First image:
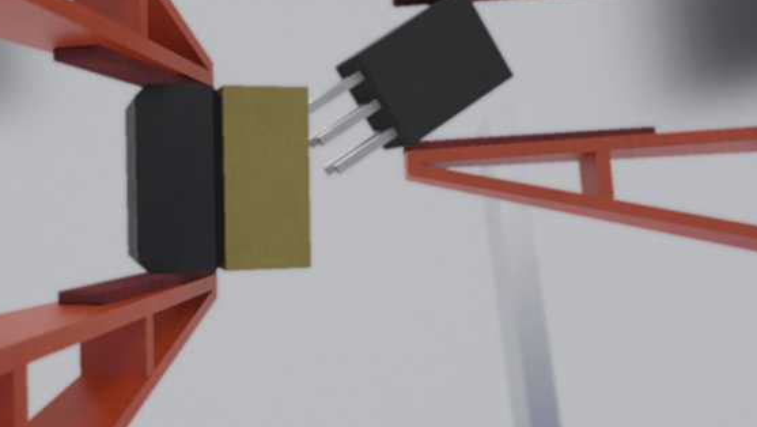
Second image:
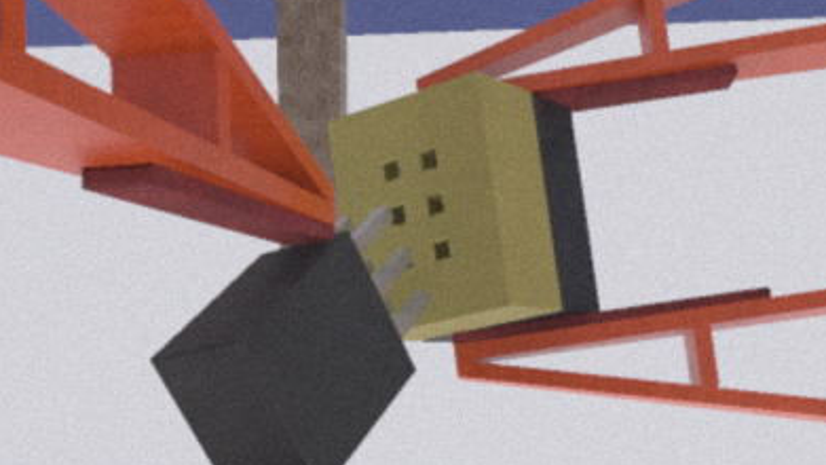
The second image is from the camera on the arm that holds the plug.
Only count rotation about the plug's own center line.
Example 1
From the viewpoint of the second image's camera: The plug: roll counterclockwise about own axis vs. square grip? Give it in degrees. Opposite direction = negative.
9

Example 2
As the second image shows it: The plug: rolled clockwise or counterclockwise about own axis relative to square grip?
Counterclockwise

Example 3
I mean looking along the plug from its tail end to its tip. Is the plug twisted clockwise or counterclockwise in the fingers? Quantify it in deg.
9° counterclockwise
